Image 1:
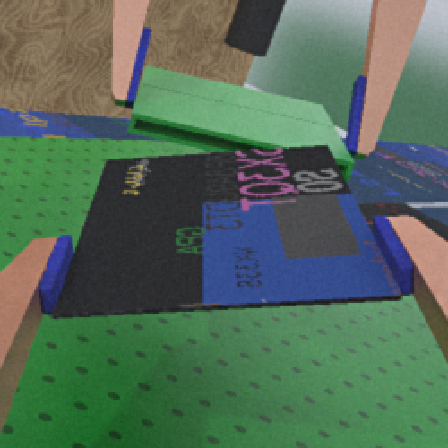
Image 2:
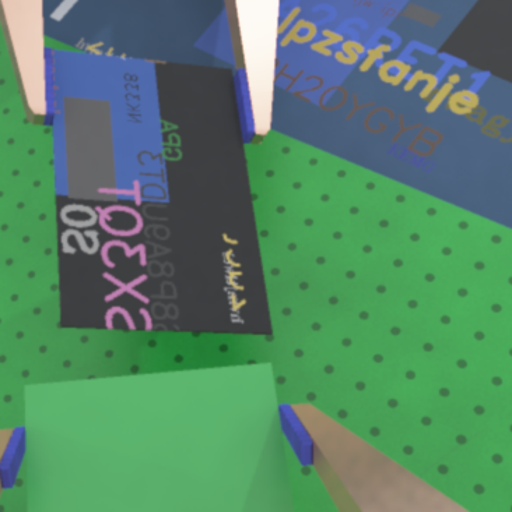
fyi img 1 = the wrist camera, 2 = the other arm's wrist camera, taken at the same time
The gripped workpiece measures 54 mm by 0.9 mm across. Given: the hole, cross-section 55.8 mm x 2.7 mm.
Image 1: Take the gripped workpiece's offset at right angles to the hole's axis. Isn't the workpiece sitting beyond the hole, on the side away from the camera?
No
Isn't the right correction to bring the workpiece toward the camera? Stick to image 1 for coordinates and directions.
No
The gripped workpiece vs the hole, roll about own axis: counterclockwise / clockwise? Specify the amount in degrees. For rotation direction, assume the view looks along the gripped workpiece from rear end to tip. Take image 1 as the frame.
17° counterclockwise
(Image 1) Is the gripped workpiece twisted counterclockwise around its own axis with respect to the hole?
yes
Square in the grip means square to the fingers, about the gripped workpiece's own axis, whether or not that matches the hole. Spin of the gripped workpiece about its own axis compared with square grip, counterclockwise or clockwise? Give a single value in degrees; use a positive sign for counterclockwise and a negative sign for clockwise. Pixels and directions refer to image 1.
0
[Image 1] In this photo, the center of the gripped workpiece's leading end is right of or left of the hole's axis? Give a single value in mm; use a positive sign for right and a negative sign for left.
-6.3
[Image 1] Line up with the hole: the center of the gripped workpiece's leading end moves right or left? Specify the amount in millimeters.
6.3 mm right
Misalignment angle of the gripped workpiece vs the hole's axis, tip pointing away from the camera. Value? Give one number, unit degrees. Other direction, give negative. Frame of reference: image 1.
0
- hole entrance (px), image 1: (240, 147)
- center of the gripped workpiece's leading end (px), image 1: (215, 153)
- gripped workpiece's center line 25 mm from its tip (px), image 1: (217, 185)
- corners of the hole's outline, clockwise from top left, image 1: (135, 118), (347, 166), (344, 175), (133, 128)
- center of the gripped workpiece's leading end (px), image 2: (169, 331)
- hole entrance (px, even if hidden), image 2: (146, 378)
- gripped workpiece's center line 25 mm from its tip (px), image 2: (160, 243)
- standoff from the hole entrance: 11.7 mm
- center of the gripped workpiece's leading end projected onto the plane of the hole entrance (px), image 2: (174, 375)
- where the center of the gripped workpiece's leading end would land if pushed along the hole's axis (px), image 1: (215, 141)
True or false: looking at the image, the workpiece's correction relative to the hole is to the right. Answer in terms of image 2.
False
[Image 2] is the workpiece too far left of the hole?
no
